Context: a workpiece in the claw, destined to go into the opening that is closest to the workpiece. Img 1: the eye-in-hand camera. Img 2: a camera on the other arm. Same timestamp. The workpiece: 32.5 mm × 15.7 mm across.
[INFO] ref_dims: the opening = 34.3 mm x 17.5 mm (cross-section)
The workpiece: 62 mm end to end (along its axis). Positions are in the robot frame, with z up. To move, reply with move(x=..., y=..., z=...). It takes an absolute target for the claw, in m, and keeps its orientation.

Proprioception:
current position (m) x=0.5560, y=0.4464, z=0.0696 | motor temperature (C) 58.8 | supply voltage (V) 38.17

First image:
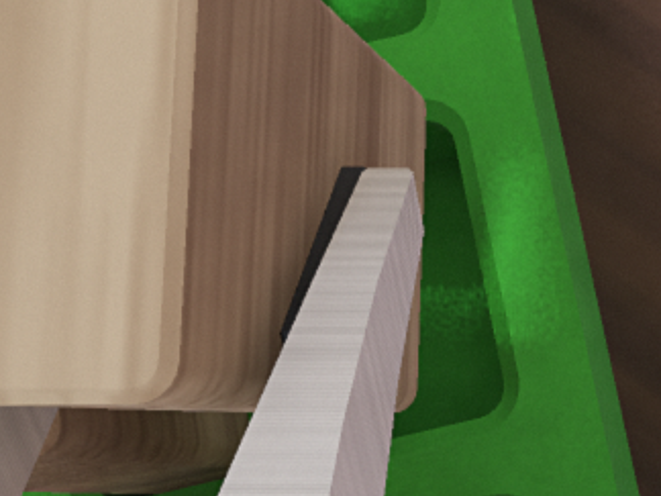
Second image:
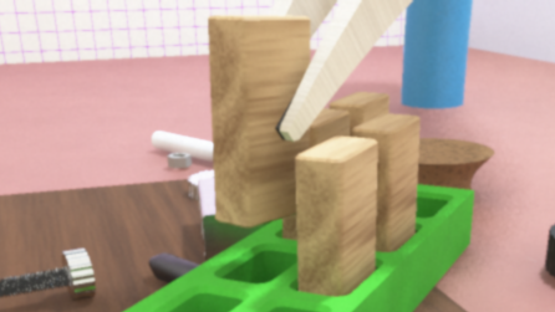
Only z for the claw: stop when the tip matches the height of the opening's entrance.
move(x=0.5560, y=0.4464, z=0.0528)

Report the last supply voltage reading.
38.17 V
